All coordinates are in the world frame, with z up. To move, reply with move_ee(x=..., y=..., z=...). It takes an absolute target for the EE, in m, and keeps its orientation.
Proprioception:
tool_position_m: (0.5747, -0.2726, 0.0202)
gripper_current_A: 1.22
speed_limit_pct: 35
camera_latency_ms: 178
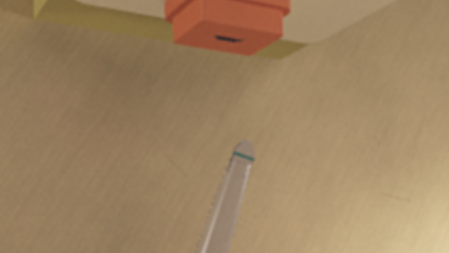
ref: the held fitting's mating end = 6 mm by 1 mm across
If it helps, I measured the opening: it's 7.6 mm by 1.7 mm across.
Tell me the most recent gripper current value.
1.22 A
